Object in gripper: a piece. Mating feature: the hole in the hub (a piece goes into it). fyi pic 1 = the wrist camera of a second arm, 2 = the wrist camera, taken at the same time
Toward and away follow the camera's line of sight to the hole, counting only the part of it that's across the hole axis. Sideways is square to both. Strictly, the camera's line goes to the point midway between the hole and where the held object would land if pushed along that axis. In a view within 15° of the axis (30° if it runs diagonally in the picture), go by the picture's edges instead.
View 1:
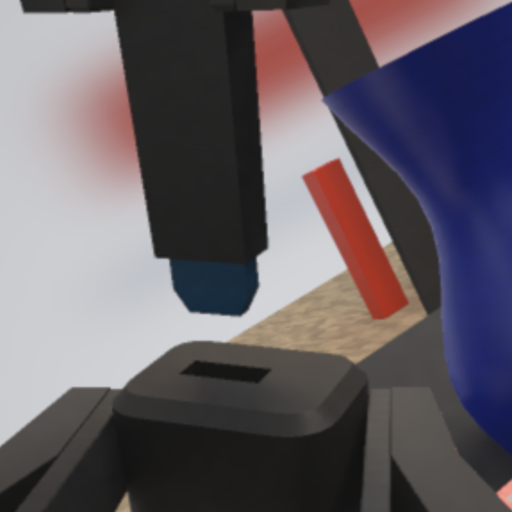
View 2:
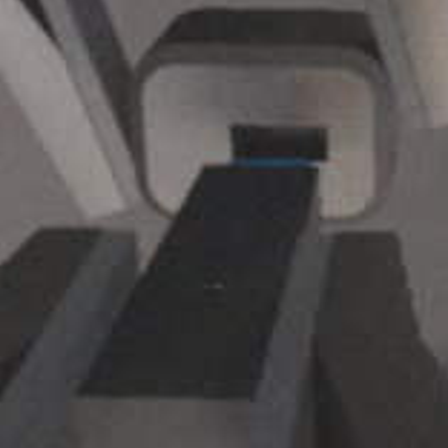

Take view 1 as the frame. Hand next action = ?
It's lined up and straight, so guide it straight in.
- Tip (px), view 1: (219, 311)
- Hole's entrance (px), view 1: (225, 371)
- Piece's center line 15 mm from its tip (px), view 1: (201, 157)
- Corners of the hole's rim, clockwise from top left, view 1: (178, 374), (195, 360), (272, 369), (258, 383)
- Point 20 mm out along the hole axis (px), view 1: (203, 173)
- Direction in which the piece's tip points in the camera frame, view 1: [0.02, 0.90, 0.43]
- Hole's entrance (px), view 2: (279, 143)
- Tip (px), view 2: (271, 170)
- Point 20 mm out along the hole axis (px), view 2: (246, 225)
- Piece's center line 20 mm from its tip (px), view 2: (238, 263)
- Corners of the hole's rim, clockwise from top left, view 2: (229, 124), (327, 125), (328, 163), (231, 161)
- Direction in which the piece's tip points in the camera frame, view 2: [0.02, -0.38, 0.93]
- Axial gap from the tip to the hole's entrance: 6.4 mm
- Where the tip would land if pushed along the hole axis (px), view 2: (281, 146)
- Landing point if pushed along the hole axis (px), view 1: (225, 370)
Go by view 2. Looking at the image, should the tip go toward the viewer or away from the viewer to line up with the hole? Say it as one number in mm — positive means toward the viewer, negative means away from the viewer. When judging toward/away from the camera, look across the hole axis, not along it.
0.2
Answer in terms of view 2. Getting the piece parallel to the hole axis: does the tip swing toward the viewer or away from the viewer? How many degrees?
0°
